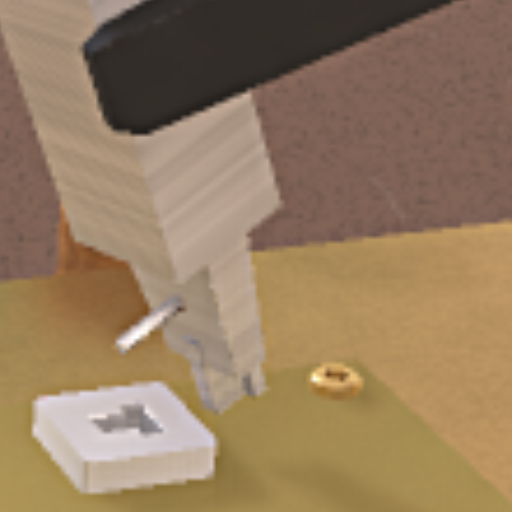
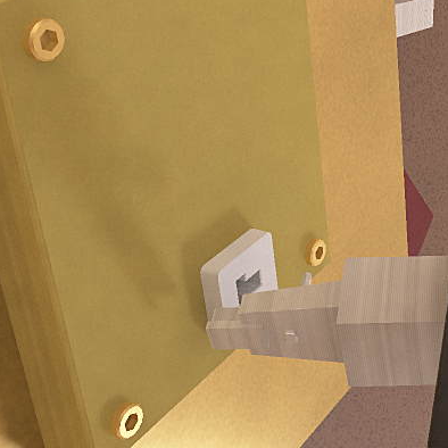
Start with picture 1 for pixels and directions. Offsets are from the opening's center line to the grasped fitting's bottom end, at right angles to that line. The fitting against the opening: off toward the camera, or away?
away

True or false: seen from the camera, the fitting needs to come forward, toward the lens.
True

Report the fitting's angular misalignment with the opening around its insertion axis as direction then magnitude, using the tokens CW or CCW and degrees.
CCW 16

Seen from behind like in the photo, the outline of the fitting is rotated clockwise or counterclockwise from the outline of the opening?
counterclockwise

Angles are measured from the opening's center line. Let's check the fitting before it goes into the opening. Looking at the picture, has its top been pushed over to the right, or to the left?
Left

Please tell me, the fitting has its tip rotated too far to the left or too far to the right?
Too far to the right.

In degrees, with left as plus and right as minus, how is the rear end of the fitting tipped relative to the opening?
+21°

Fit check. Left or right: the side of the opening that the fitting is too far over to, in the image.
Right

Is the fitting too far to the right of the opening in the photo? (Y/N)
Y

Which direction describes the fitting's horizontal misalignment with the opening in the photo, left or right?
Right

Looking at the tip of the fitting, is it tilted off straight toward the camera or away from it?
Away

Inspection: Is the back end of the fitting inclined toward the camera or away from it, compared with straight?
The back end is inclined 12° toward the camera.

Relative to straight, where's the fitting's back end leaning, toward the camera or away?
It's leaning toward the camera.
